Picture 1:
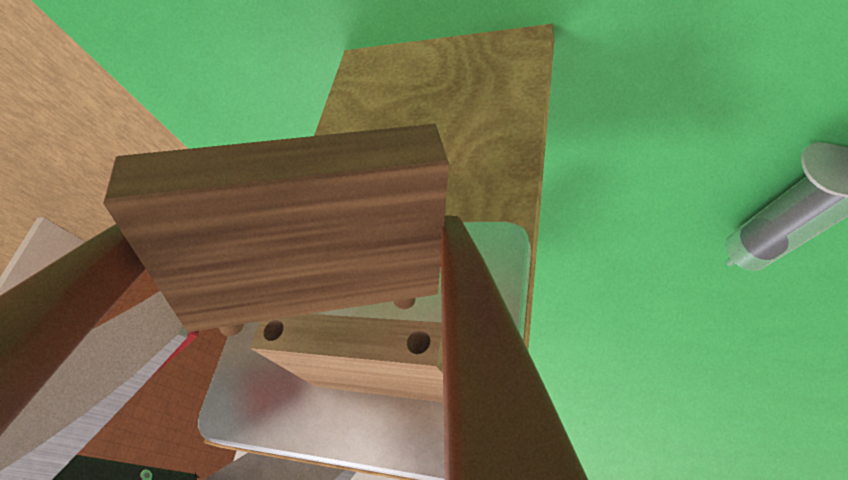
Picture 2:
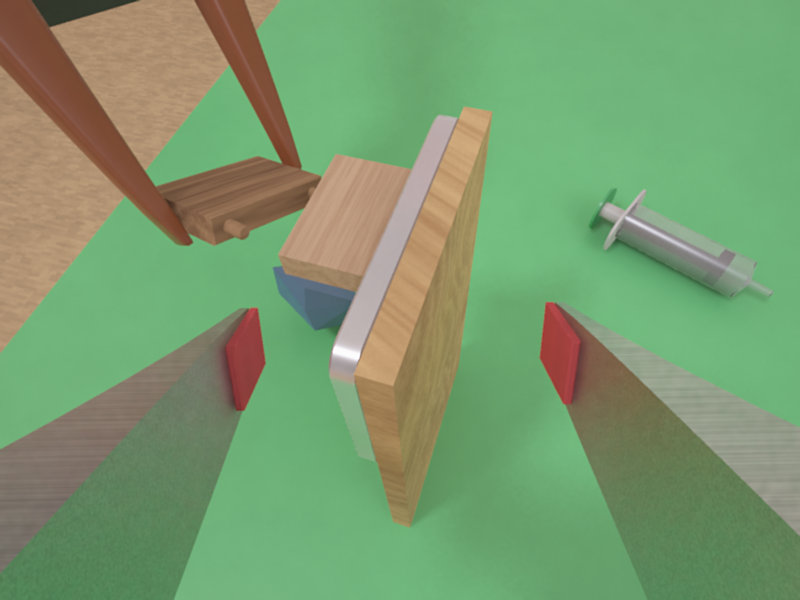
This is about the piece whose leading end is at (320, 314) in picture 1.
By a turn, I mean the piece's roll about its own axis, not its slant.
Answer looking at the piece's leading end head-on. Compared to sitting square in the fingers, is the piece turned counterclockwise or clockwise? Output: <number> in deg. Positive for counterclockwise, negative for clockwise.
-13
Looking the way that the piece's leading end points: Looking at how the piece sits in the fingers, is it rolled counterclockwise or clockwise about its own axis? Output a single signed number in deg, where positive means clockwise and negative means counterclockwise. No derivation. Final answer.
-13
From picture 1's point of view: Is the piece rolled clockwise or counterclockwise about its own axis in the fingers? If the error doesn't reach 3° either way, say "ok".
Counterclockwise
